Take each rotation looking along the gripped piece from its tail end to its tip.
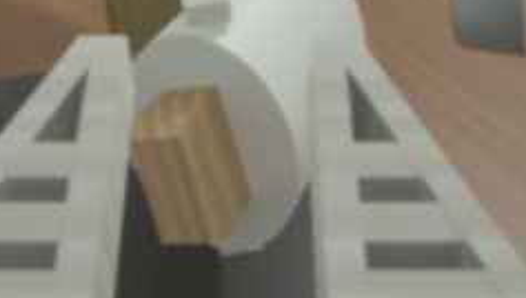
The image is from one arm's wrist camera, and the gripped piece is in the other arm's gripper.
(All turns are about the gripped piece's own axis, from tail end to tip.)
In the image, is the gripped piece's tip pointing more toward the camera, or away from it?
Toward

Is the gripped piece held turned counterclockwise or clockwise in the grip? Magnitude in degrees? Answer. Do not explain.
Clockwise, 10 deg

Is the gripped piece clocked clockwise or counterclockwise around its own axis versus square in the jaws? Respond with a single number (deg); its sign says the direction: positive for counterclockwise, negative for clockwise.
-10
